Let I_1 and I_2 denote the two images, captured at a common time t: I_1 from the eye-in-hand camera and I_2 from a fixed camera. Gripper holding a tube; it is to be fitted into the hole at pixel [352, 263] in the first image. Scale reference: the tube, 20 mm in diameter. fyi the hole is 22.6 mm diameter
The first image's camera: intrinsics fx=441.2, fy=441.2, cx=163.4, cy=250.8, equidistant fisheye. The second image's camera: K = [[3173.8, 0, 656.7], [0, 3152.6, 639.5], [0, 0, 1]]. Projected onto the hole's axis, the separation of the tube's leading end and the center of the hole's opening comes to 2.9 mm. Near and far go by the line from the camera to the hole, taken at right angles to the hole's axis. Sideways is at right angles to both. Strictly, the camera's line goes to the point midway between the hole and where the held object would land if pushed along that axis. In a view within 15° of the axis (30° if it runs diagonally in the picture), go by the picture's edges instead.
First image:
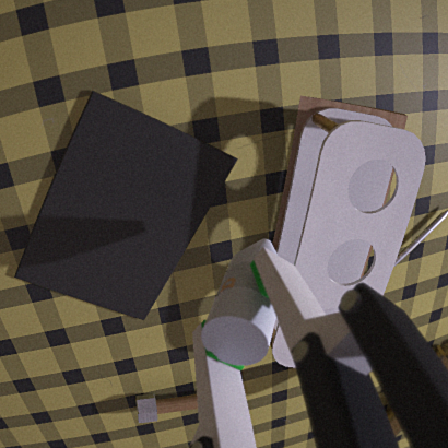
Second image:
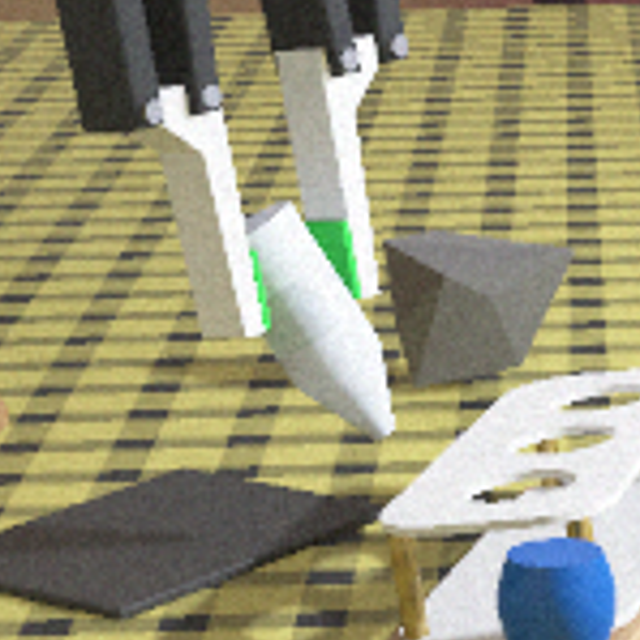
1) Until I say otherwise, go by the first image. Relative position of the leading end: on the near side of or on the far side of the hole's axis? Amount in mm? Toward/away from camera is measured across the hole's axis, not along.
Near side, 32.8 mm

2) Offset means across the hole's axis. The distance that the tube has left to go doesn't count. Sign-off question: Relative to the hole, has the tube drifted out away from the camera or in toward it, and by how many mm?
In toward the camera, 32.8 mm

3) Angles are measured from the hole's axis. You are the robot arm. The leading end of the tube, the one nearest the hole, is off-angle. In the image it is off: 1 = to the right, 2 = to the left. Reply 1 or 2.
1

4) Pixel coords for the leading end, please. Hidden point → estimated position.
(265, 244)

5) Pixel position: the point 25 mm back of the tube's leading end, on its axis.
(253, 284)

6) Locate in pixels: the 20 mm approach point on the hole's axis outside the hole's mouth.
(371, 289)

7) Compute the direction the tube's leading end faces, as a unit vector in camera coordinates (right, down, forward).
[0.34, -0.55, 0.76]

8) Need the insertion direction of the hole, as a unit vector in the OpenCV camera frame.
[-0.03, -0.48, 0.88]

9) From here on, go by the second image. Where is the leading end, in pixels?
(384, 433)

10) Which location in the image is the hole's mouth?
(562, 439)

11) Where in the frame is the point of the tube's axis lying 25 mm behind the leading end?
(319, 336)

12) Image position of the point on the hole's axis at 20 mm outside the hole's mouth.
(547, 346)

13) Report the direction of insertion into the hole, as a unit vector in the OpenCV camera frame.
[0.14, 0.94, 0.30]

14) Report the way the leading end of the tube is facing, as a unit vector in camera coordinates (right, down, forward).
[0.51, 0.80, 0.32]

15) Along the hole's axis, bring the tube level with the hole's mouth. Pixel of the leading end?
(386, 446)

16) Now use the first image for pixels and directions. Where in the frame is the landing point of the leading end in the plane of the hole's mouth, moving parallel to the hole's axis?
(263, 240)

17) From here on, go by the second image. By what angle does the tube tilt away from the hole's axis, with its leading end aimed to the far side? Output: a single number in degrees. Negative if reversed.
+2

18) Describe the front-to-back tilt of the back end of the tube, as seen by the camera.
Leaning toward the camera

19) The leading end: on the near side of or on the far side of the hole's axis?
Far side

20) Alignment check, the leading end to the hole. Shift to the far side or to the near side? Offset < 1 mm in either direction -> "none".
Near side
